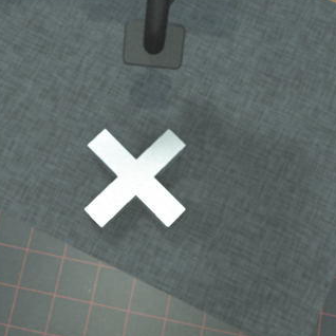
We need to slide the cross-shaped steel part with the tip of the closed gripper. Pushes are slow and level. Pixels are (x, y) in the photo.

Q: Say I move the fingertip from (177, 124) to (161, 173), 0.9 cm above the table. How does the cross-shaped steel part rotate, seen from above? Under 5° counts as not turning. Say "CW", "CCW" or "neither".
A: CW

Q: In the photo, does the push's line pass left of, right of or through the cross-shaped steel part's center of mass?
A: Right of it

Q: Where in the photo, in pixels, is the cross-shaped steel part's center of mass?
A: (135, 179)

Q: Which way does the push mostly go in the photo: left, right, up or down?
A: down
